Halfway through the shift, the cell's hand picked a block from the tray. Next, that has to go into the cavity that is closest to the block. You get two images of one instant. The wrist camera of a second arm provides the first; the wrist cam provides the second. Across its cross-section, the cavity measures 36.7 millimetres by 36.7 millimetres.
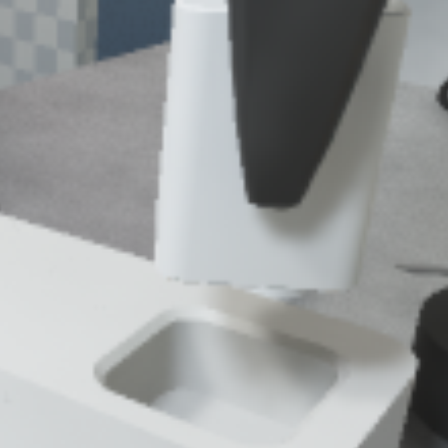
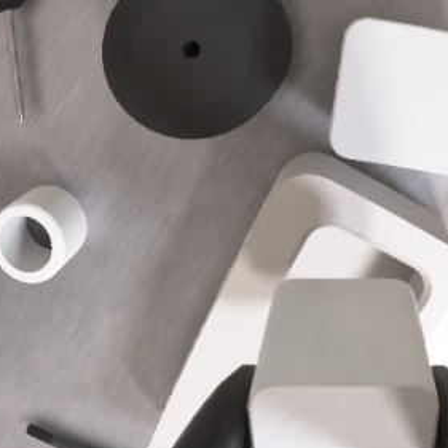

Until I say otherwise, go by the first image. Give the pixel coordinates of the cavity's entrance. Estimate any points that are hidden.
(221, 368)
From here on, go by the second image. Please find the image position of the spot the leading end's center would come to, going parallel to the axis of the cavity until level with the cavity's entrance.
(343, 295)
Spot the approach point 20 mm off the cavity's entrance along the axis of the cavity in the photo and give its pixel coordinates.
(345, 336)
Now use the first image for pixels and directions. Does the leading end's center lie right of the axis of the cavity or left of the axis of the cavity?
Right
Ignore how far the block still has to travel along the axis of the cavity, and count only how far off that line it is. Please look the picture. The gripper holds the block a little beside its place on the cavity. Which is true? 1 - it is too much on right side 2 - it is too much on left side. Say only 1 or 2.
1
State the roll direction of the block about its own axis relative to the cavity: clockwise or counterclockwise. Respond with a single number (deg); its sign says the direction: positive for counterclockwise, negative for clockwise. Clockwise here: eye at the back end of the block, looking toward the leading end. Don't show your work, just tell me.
29
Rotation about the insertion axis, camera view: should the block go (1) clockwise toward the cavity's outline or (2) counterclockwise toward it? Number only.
1
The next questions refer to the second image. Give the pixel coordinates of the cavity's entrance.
(345, 303)
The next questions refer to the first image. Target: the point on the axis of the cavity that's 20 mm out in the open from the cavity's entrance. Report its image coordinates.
(233, 276)
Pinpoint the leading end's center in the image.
(250, 246)
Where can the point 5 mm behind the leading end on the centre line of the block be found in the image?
(253, 221)
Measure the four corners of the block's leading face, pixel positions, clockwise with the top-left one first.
(159, 206), (331, 216), (359, 294), (157, 280)
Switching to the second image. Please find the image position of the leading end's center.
(343, 340)
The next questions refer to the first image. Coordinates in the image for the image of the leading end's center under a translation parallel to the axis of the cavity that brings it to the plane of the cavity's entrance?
(233, 368)
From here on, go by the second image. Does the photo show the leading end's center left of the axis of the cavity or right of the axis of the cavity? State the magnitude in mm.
Left, 0.5 mm
